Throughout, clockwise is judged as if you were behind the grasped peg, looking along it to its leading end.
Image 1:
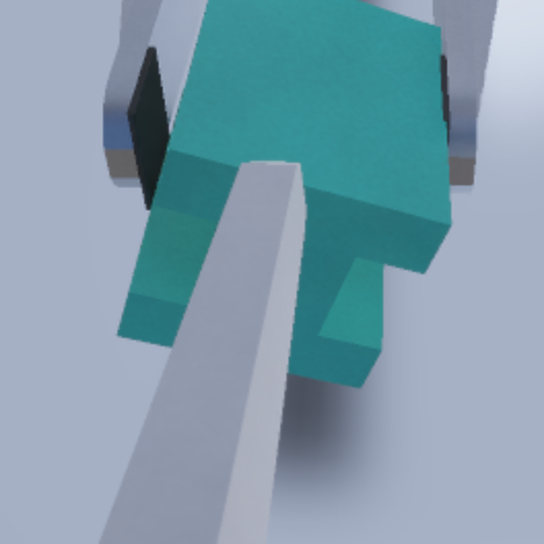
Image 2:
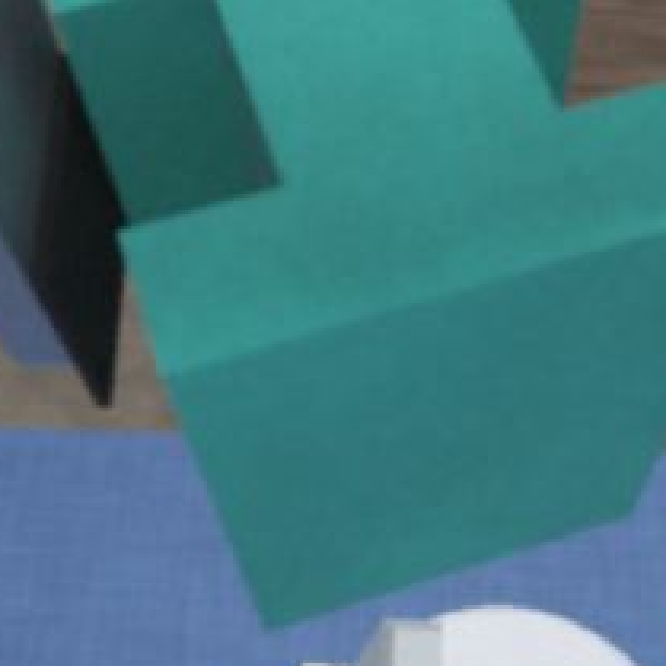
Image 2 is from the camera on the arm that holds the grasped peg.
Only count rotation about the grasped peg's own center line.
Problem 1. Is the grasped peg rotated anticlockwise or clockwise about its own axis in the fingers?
Anticlockwise
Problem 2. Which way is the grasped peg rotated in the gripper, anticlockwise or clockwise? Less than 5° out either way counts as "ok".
Anticlockwise
